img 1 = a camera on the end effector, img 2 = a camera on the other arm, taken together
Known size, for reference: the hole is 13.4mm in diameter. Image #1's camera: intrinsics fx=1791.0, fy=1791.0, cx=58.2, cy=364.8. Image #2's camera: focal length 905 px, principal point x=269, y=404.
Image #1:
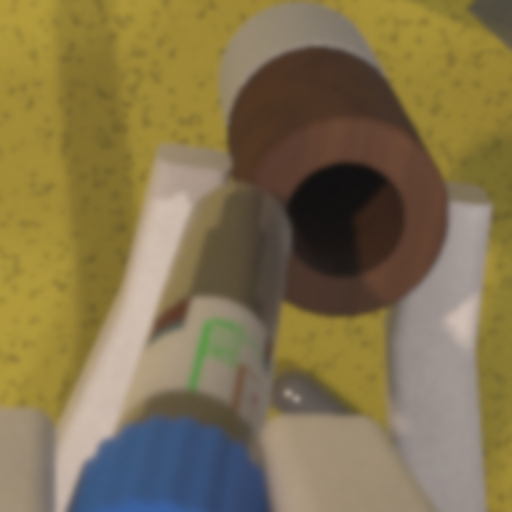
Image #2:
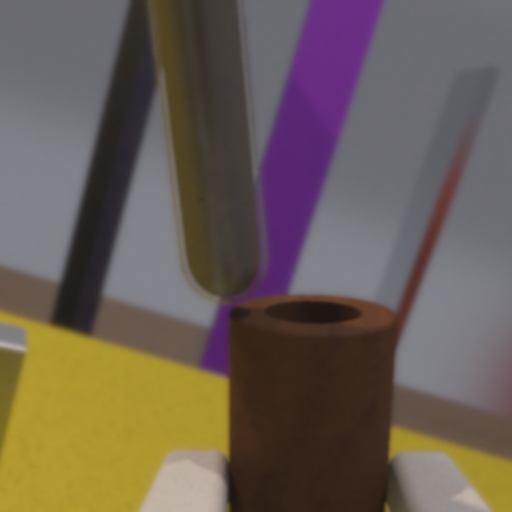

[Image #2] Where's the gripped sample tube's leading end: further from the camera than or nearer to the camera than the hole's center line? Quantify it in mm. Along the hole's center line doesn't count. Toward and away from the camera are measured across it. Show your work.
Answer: Image #2: tip at x=228, y=301, hole at x=313, y=311
Image #1: tip at x=239, y=222, hole at x=344, y=220
Let g be the gap along the axis, d the offset away from image #2's camera, and s the offset to the right in image #2
s ≈ -11.5 mm
In image #2 it looks 1.0 mm out along the axis: 0.97 g + 0.23 d + 0.01 s = 1.0
In image #1 it looks -3.6 mm out along the axis: 0.3 g - 0.83 d + 0.47 s = -3.6
Solving: g = 1.5 mm, d = -1.6 mm
=> 1.6 mm nearer
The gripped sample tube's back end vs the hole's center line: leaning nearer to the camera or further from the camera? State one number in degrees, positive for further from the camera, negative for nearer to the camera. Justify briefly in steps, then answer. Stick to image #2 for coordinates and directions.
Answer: If it were straight, the gripped sample tube would be seen about 77° from end-on
It's seen about 77° from end-on
Its back end leans 77 - 77 = 0°
=> 0
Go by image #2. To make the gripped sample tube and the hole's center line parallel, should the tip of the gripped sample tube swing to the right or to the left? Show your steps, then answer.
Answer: Tip at x=228, y=301
30 mm back along its center line: x=202, y=63
If it were straight, that would be at x=228, y=62
The difference has a component of 25.8 px to the left
At about 8.13 px/mm, that's 25.8 / 8.13 = 3.2 mm
Its back end leans asin(3.2 / 30) = 6° that way, so its tip points to the right
=> left
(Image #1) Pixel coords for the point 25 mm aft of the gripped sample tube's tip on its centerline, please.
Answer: x=223, y=292
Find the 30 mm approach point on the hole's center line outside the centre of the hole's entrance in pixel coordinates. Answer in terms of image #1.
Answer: x=375, y=310
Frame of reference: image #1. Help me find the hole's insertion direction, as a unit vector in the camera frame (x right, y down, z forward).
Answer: [0.05, -0.36, 0.93]
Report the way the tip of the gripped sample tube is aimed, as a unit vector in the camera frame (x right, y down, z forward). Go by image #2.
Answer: [0.09, 0.94, 0.33]
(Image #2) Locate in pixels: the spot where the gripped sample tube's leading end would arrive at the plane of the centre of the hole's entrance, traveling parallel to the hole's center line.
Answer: x=228, y=313
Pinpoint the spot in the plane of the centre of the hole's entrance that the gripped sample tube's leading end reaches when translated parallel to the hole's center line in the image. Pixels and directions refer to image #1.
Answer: x=239, y=218
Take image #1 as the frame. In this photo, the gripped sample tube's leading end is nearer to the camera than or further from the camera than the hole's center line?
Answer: nearer
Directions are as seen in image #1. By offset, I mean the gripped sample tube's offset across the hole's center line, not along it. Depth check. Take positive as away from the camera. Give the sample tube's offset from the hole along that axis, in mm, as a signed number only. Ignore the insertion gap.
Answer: -3.2
